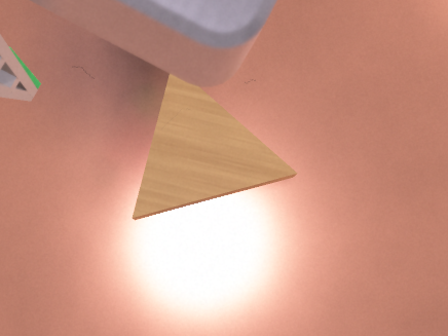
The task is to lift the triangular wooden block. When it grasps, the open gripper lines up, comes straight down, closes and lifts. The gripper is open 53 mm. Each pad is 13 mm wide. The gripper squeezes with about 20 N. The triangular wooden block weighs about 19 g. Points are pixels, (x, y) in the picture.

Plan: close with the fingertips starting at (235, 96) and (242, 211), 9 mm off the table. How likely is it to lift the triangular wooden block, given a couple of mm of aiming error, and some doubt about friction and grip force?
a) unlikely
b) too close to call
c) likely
b
